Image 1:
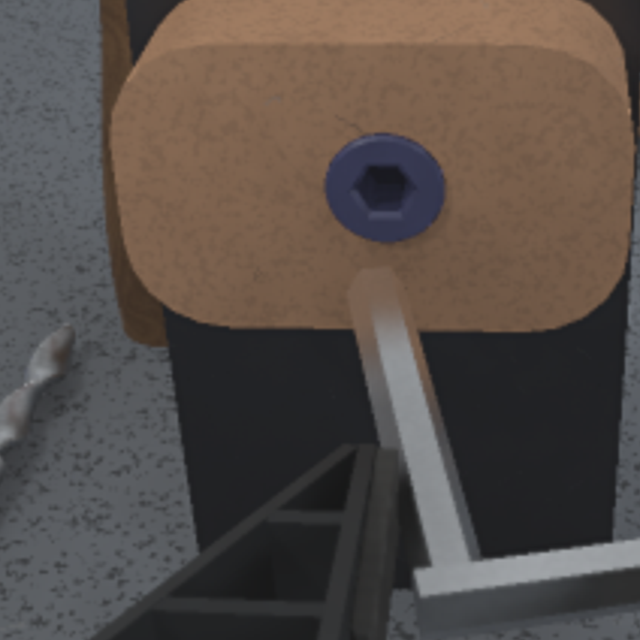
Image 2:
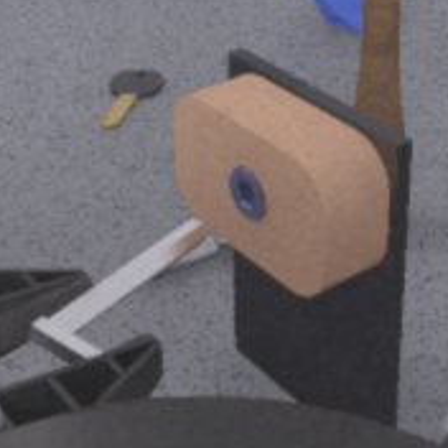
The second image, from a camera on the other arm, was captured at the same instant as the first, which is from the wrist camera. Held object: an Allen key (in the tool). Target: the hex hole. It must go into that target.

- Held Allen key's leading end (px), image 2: [198, 229]

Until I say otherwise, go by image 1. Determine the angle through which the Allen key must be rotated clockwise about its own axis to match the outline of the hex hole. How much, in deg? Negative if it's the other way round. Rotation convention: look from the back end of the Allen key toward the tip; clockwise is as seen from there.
0
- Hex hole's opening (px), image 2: [245, 194]
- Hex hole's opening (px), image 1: [384, 191]

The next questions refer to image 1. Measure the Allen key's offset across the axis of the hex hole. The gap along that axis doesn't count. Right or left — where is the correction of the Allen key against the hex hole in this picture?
Left

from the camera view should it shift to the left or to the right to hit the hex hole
to the left
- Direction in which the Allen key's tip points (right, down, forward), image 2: [0.66, -0.39, 0.64]
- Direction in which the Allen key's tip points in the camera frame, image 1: [-0.20, -0.60, 0.78]

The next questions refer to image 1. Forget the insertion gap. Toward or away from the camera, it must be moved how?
Toward the camera

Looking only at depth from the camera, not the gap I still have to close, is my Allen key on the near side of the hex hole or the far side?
It's on the far side.
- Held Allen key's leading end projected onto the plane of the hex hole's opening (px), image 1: [386, 224]
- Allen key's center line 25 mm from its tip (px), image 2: [124, 282]

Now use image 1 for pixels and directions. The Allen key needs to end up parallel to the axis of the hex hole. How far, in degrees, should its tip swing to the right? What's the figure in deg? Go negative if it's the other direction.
+13
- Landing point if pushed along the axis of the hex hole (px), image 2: [245, 209]
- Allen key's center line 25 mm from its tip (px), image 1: [411, 432]
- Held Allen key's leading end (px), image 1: [375, 287]

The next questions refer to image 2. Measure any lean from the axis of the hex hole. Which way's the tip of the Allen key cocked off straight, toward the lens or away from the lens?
Away

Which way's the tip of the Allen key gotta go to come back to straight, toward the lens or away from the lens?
Toward

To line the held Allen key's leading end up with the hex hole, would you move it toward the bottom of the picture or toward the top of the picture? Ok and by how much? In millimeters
3 mm up

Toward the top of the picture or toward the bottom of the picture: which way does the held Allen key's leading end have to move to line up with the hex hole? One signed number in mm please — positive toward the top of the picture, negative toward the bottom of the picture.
+3
